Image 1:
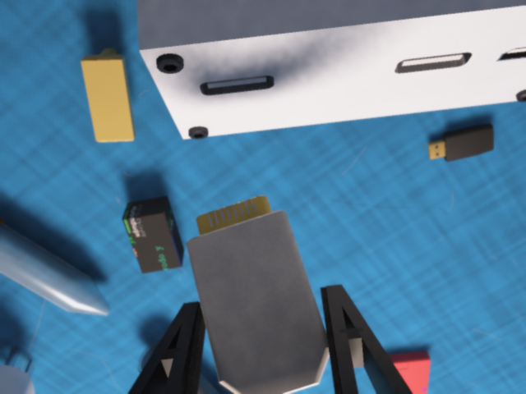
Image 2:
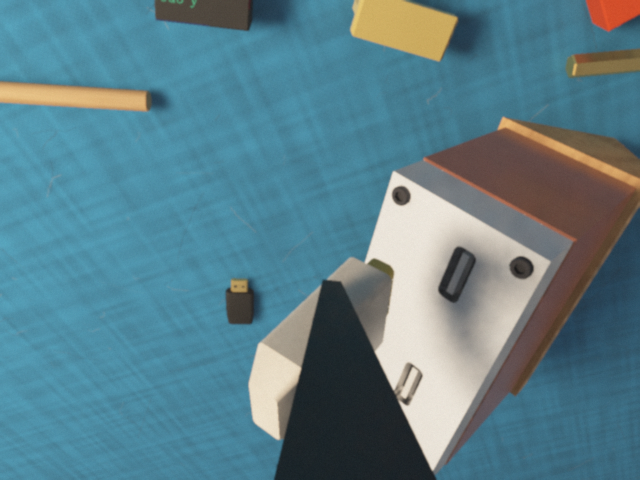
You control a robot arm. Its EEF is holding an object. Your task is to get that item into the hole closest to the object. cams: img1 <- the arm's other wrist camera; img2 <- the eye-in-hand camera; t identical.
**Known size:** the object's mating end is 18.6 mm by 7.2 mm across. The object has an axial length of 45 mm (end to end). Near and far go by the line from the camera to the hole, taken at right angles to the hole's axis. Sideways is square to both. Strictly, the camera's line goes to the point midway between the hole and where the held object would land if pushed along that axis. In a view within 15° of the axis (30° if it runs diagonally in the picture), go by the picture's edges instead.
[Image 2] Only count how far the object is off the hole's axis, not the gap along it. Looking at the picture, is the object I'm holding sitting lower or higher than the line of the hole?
higher

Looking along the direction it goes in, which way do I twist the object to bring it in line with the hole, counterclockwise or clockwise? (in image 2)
Twist it 4.5° clockwise.

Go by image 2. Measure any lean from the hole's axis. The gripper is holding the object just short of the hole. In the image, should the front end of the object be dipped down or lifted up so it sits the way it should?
down

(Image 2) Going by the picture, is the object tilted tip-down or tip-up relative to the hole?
tip-up

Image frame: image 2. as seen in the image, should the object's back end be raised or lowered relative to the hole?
it should be raised.
